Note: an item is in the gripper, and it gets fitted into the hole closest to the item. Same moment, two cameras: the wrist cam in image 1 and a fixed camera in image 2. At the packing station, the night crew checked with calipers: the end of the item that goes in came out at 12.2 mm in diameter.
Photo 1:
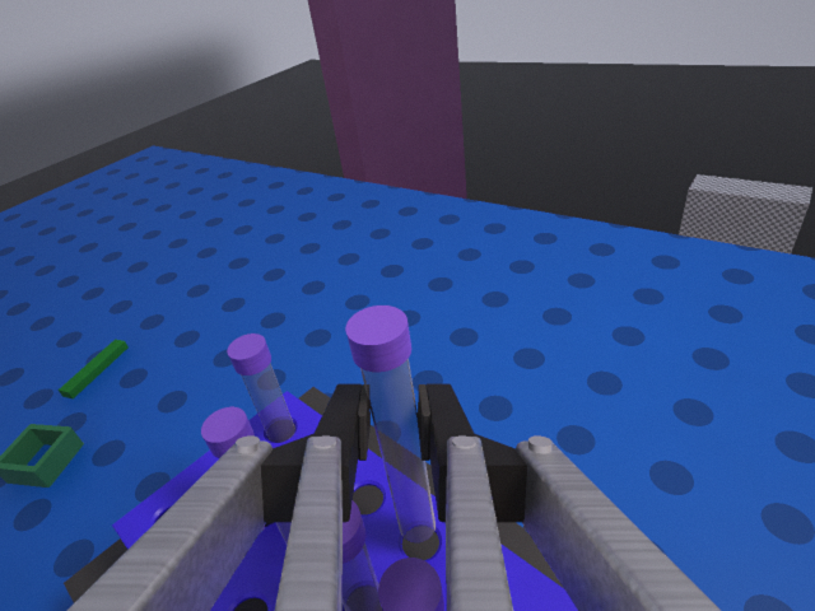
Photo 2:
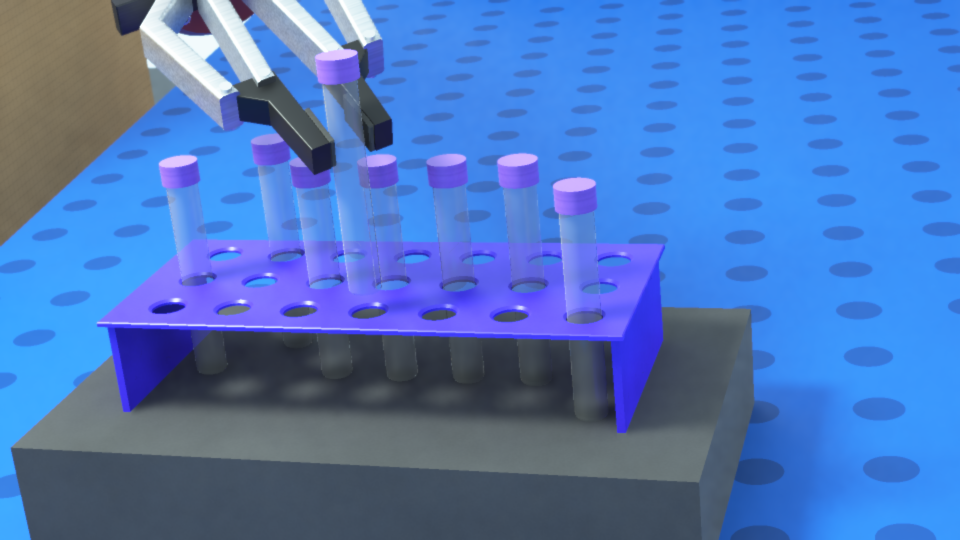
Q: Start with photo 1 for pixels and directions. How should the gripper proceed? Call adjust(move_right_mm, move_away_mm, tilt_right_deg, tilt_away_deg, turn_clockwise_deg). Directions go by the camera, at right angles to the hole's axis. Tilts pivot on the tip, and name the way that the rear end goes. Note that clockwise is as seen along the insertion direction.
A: adjust(-0.2, -0.3, 0, 0, 0)
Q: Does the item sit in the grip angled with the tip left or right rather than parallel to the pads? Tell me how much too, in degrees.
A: 7.9 deg right
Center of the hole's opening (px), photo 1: (420, 540)
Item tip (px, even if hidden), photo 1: (417, 526)
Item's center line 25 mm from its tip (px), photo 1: (408, 482)
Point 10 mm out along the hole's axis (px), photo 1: (416, 525)
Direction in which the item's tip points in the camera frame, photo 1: [0.14, 0.79, 0.60]
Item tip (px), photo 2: (365, 289)
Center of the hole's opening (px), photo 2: (368, 310)
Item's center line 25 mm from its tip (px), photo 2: (357, 225)
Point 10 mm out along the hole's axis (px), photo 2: (365, 285)
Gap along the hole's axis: 8.4 mm
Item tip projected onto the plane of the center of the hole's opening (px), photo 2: (368, 311)
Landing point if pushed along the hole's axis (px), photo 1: (420, 540)
